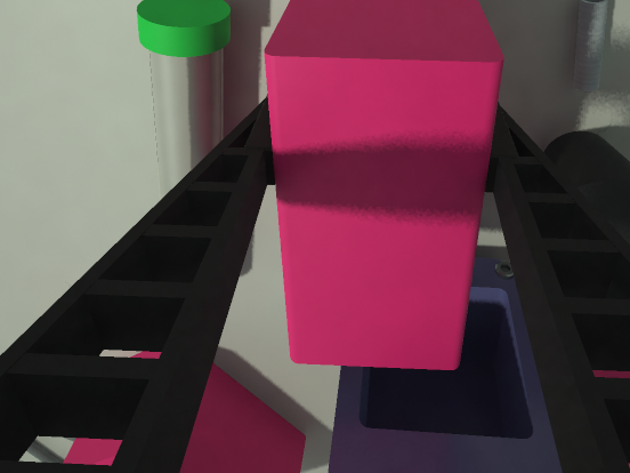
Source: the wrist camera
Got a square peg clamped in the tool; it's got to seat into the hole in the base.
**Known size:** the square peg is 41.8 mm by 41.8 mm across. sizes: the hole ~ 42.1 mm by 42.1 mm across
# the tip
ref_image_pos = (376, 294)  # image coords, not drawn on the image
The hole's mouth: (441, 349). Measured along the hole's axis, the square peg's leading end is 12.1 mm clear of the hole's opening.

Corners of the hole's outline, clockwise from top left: (370, 281), (506, 288), (535, 439), (357, 427)

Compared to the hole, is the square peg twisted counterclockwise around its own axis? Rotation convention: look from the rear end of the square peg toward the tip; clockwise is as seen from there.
Yes

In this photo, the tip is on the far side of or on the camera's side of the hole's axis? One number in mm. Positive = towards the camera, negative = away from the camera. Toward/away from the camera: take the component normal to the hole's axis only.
-6.4

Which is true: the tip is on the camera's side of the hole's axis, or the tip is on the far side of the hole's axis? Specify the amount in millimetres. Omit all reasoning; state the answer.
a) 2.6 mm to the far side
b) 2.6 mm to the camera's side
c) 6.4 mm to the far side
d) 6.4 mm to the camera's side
c

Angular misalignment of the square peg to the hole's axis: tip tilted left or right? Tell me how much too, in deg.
Left, 1 degree

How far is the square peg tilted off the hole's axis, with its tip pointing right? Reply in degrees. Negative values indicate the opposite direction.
-1
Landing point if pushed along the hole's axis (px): (376, 322)
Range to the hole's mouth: 16.2 cm

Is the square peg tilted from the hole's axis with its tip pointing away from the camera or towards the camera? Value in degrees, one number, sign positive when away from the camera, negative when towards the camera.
-2

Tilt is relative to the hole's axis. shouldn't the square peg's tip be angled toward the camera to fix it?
no
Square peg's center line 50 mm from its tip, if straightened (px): (375, 148)

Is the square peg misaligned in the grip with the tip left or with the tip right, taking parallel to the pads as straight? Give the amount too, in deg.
0 degrees

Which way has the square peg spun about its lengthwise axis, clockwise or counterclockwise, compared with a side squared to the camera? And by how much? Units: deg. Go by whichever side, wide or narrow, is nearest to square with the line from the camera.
0 degrees
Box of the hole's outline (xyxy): [357, 281, 535, 439]
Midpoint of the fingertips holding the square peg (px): (381, 107)
